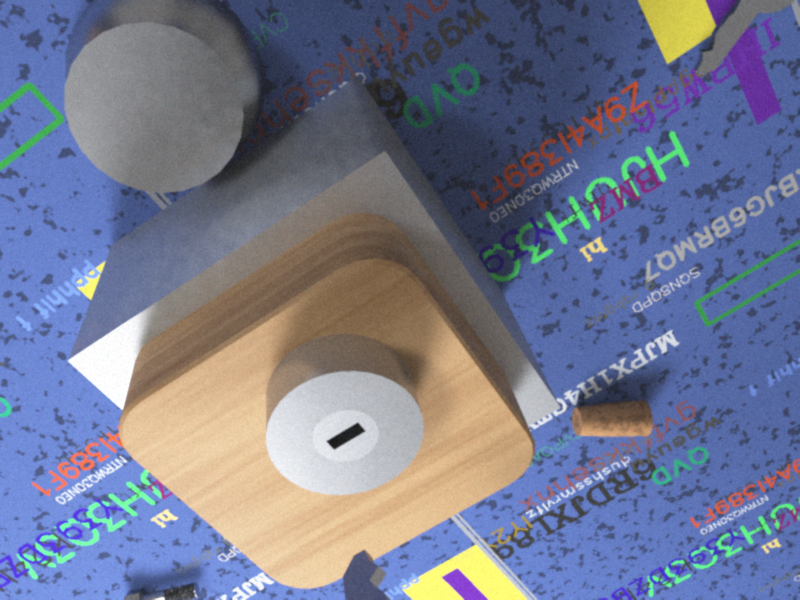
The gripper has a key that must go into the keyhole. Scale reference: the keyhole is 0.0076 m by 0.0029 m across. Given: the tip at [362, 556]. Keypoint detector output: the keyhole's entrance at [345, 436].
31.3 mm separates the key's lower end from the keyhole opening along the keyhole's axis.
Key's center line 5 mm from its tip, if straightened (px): [366, 580]
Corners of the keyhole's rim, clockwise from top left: [325, 441], [357, 422], [365, 431], [334, 449]
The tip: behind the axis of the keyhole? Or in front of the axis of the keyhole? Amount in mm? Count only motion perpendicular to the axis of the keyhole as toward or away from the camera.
0.6 mm in front
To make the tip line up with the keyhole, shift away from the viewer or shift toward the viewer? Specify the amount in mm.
0.6 mm away
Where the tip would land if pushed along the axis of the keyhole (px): [346, 433]
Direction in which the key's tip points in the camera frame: [-0.14, -0.48, 0.87]
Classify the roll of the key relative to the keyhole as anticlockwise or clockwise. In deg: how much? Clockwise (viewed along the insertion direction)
1° clockwise
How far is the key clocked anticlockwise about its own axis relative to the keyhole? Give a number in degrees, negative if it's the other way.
-1
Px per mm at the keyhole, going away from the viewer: 4.0
